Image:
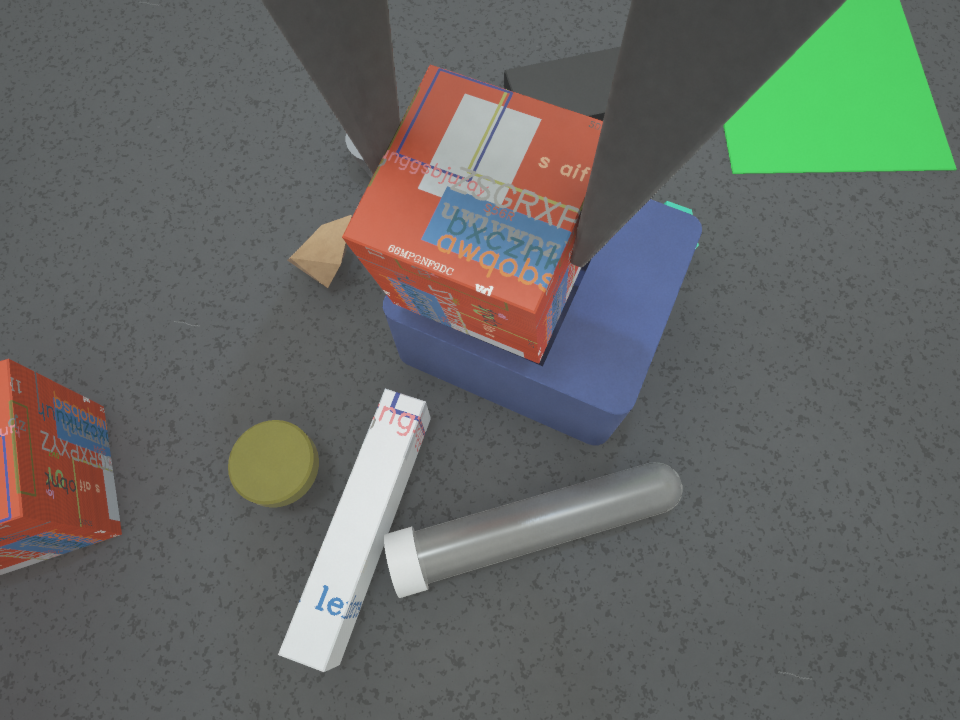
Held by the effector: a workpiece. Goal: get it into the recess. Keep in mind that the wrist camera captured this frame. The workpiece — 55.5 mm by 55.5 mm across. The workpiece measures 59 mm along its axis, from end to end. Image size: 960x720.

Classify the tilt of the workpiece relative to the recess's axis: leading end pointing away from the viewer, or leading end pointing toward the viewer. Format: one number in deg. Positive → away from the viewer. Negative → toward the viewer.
+8.1

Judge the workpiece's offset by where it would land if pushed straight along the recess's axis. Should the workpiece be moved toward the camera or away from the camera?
away from the camera

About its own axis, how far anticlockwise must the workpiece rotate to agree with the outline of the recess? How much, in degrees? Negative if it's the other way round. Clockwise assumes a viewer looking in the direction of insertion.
0.0

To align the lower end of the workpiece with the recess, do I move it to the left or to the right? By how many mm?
1.7 mm right

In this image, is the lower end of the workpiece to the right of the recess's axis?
No

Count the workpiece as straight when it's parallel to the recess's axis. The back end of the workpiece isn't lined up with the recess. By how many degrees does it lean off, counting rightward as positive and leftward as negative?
-5.4°

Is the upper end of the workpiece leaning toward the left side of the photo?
Yes
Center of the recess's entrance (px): x=501, y=270
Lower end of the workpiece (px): x=497, y=263
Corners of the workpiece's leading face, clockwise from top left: x=459, y=170, x=601, y=221, x=538, y=364, x=393, y=304
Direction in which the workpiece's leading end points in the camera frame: [0.11, 0.22, 0.97]
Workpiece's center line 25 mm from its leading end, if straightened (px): x=498, y=224
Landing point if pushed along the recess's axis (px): x=496, y=281
